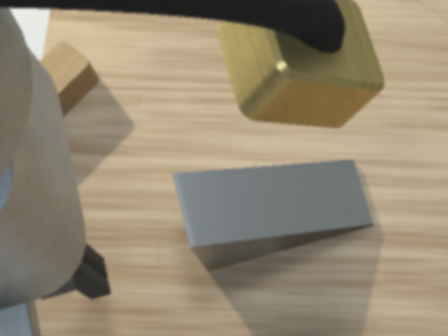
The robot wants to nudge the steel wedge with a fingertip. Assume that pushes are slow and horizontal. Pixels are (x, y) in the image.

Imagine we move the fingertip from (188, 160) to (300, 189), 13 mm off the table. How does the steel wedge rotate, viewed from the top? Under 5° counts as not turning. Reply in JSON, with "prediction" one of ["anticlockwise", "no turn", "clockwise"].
{"prediction": "clockwise"}
